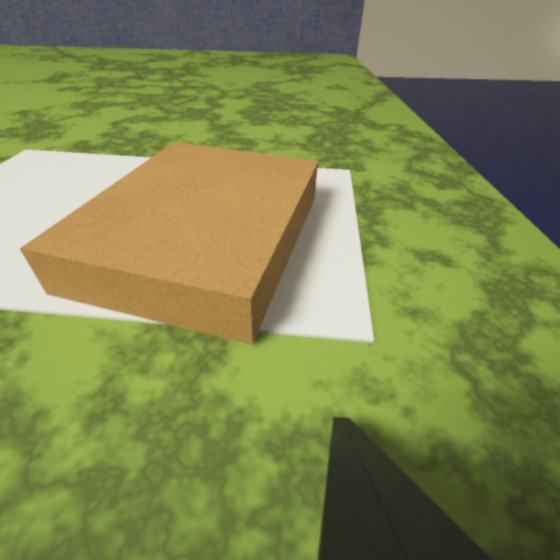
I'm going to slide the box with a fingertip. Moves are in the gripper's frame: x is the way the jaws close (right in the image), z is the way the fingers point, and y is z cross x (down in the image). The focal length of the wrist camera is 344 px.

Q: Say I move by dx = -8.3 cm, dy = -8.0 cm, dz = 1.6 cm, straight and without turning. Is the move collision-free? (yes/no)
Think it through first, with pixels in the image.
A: Path of the gripper's tip: (340, 424) to (134, 200)
Height above the table: 1.0 cm to 6.6 cm
Nothing is in the way.
Answer: yes

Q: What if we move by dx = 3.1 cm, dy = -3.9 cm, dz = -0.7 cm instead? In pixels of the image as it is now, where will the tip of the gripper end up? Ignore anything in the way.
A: (441, 329)

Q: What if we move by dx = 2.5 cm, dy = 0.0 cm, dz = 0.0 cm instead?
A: (407, 427)
